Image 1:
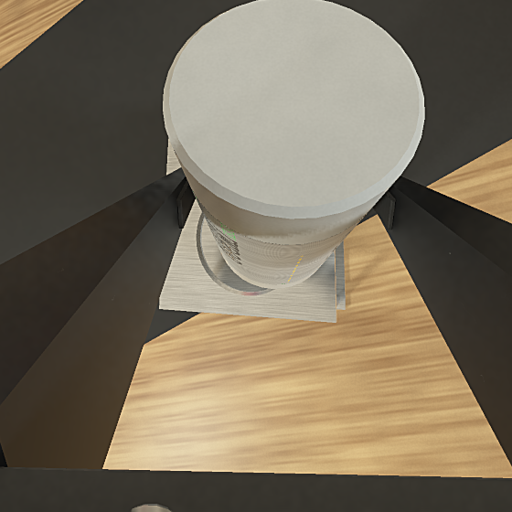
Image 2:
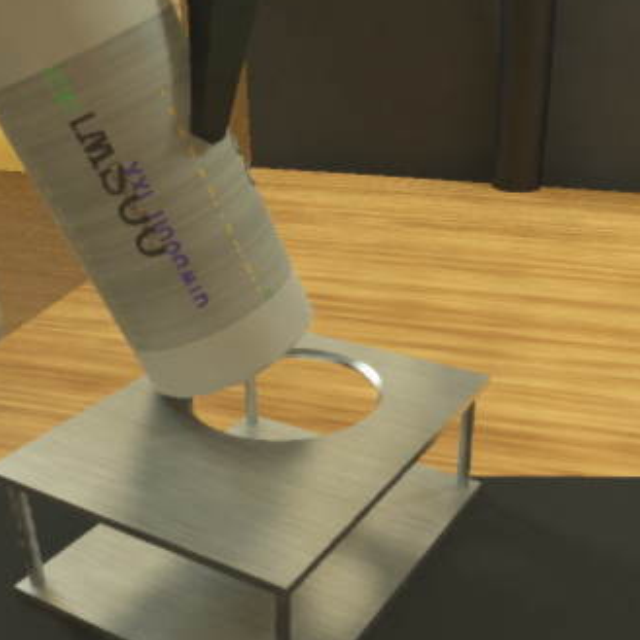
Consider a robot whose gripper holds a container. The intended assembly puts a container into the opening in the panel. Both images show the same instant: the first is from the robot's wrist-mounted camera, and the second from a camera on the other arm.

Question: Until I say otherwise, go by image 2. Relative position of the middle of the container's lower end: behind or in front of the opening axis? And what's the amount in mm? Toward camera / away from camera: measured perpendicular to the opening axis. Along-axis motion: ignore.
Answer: behind, 10 mm
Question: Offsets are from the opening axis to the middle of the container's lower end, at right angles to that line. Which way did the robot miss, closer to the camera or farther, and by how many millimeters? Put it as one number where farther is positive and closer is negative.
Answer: +10 mm
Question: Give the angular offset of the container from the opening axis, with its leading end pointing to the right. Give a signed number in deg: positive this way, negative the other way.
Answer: 22
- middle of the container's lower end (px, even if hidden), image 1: (273, 231)
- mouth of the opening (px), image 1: (247, 235)
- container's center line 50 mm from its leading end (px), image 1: (277, 203)
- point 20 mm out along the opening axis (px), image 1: (235, 234)
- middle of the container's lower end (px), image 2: (233, 348)
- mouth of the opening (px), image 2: (285, 389)
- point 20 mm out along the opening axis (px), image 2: (283, 338)
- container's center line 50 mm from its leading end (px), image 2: (168, 223)
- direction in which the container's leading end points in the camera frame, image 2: [0.38, 0.79, 0.49]
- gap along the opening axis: 12 mm
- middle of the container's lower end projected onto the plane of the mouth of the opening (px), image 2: (236, 379)
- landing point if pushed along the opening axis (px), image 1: (279, 232)
